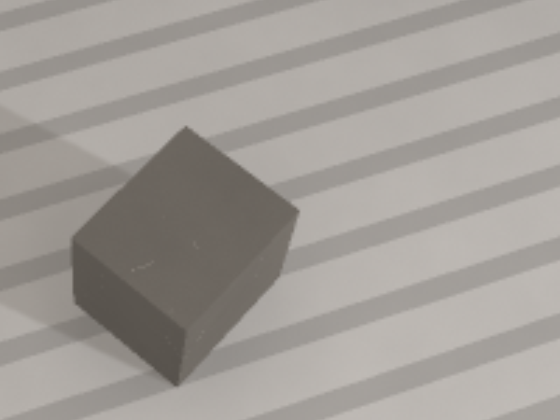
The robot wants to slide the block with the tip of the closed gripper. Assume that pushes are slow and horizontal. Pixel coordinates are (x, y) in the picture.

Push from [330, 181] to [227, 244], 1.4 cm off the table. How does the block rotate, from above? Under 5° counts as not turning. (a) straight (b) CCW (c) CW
a
